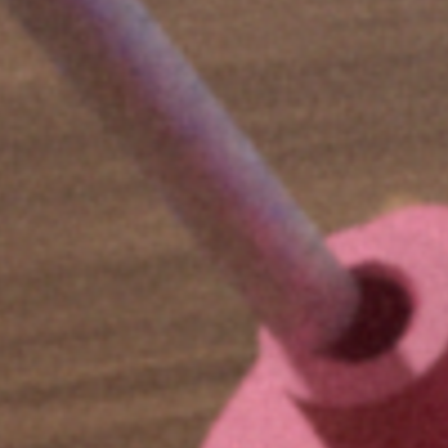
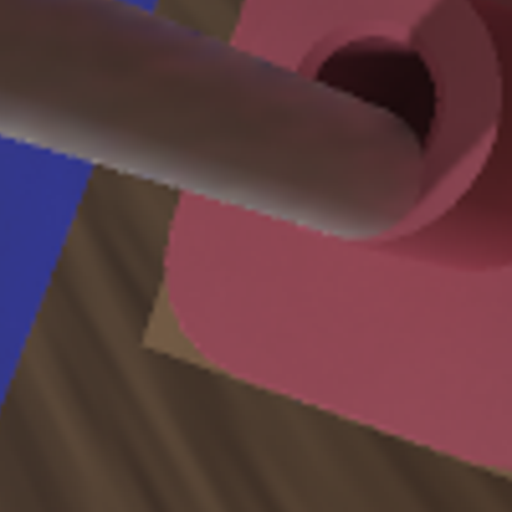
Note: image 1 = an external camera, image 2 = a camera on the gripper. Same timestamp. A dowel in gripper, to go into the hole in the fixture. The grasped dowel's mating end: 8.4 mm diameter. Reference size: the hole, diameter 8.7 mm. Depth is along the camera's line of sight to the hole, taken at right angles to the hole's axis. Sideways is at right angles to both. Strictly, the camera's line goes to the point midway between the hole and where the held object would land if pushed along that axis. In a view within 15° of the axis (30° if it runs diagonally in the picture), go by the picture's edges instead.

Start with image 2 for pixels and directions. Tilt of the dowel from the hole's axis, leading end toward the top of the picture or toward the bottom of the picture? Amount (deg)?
1° down
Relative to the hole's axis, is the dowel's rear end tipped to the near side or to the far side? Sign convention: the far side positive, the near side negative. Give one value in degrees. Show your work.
If it were straight, the dowel would be seen about 23° from end-on
It's seen about 20° from end-on
Its rear end leans 23 - 20 = 3° to the near side, so its leading end points to the far side
Final answer: -3
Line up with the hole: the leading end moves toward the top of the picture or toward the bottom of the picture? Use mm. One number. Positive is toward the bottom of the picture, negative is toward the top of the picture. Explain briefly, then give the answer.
Leading end at [358, 172], hole at [365, 102]
Gap along the axis ≈ 0.4 mm
Pushed straight in, it lands at [361, 172]
Its miss has a component of 67.8 px toward the bottom of the picture
Scale that way ≈ 16.14 px/mm
Offset = 67.8 / 16.14 = 4.2 mm
Final answer: -4.2
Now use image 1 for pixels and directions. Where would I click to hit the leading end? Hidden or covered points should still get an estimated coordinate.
[311, 307]
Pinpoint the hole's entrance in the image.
[360, 313]
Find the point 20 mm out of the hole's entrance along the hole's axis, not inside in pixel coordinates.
[274, 184]
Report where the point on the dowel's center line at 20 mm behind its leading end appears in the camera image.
[220, 191]
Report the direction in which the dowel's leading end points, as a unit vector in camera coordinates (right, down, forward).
[0.48, 0.44, 0.76]
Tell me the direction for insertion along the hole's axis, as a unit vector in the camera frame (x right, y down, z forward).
[0.46, 0.49, 0.74]
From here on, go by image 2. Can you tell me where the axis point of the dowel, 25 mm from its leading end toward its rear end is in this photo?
[214, 120]
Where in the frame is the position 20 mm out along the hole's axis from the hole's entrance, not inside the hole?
[232, 58]
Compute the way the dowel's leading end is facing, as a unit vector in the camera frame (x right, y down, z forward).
[0.48, 0.04, 0.87]
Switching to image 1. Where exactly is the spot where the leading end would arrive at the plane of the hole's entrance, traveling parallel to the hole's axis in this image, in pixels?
[313, 309]
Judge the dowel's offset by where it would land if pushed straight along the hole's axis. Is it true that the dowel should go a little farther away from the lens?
No
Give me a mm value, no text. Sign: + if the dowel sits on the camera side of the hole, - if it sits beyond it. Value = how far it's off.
-3.2
